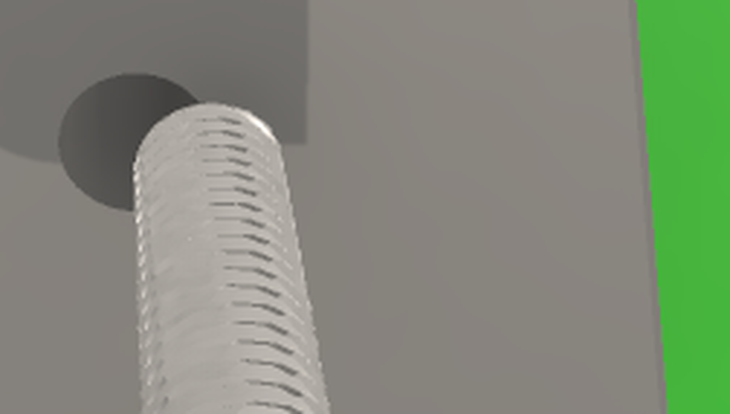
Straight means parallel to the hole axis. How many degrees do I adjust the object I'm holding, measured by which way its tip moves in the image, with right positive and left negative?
5°

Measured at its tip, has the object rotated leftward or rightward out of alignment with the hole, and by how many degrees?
Leftward, 5°

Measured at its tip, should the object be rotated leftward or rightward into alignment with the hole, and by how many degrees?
Rightward, 5°

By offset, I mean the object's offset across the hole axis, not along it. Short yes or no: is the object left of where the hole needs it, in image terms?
No

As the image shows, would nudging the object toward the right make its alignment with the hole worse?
Yes

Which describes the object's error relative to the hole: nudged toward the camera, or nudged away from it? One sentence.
It's nudged toward the camera.

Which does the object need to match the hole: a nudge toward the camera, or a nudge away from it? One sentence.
It needs a nudge away from the camera.
